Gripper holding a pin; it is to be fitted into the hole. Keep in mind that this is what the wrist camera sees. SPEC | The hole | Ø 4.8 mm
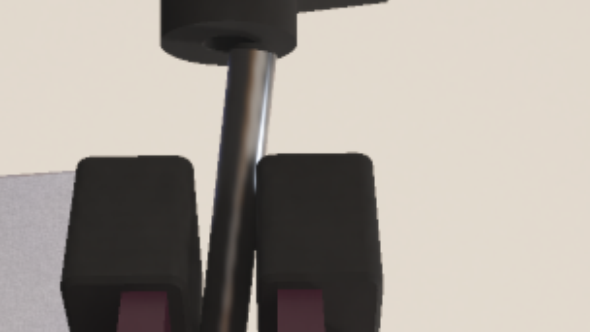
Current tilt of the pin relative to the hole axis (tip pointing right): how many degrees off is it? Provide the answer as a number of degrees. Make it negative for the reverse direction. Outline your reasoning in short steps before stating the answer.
Tip at (254, 45)
20 mm back along its center line: (231, 259)
If it were straight, that would be at (256, 258)
The difference has a component of 25.5 px left
At about 10.84 px/mm, that's 25.5 / 10.84 = 2.4 mm
Its tail end leans asin(2.4 / 20) = 7° that way, so its tip points right
Final answer: 7
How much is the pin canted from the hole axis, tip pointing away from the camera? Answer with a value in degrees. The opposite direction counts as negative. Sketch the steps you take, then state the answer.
If it were straight, the pin would be seen about 71° from end-on
It's seen about 81° from end-on
Its tail end leans 81 - 71 = 10° away from the camera, so its tip points towards the camera
Final answer: -10
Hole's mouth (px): (228, 44)
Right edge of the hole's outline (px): (253, 44)
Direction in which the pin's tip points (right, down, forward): [0.11, -0.99, -0.05]
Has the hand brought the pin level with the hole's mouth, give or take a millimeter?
Yes
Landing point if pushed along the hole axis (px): (254, 40)
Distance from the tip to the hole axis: 2.6 mm
